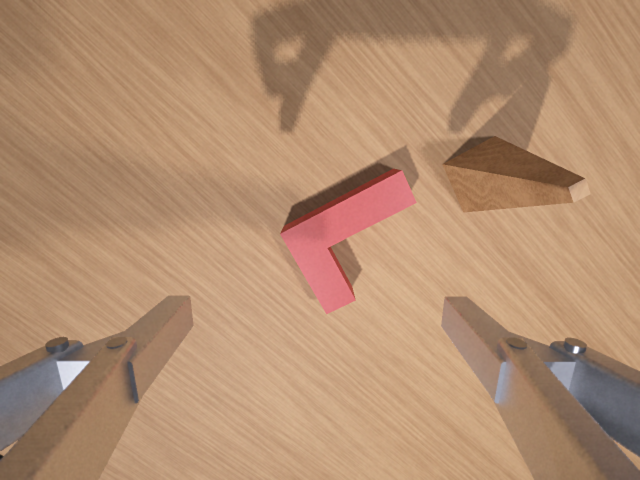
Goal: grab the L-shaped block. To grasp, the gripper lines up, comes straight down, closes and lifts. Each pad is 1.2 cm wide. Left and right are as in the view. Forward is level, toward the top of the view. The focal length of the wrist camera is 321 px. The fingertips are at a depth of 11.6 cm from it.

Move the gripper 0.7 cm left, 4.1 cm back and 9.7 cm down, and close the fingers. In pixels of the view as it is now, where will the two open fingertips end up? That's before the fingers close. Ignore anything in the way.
(242, 297) and (374, 298)

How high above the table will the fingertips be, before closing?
1.2 cm

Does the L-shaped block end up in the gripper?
Yes.

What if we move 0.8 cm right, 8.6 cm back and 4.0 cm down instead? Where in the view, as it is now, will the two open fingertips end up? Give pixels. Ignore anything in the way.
(250, 416) and (414, 416)

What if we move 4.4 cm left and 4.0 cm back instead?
(91, 403) and (321, 403)

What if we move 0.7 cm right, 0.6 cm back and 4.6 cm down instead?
(241, 277) and (421, 277)

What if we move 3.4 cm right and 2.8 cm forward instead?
(283, 237) and (550, 238)

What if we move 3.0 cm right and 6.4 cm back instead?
(281, 450) and (499, 450)

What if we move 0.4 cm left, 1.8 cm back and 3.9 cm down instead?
(216, 305) and (400, 306)

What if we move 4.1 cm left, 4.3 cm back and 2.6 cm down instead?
(135, 366) and (326, 366)

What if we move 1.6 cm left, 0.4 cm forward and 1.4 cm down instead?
(164, 286) and (391, 286)
